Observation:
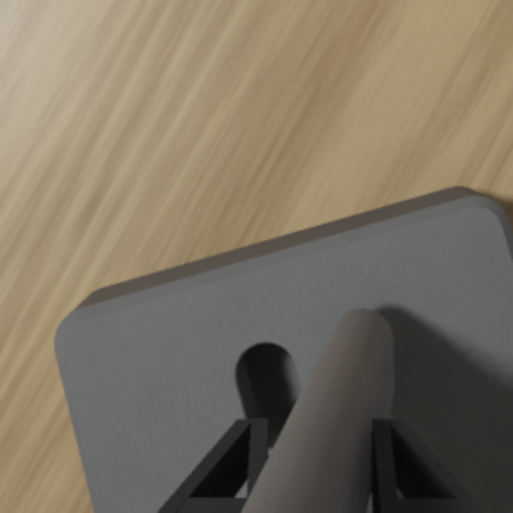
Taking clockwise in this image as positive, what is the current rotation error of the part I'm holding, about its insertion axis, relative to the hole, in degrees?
+16°
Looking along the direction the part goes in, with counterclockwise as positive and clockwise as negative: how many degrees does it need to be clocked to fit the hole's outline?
16°
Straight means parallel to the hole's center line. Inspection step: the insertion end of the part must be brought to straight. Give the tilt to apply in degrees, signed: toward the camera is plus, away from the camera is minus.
-3°
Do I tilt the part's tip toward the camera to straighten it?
No.
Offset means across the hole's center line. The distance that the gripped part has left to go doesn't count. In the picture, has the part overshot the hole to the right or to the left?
It has overshot to the right.
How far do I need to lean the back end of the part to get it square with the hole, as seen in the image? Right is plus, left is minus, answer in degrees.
11°
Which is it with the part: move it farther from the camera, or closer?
Move it farther from the camera, 7 mm.
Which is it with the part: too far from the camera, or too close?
Too close to the camera, 7 mm.
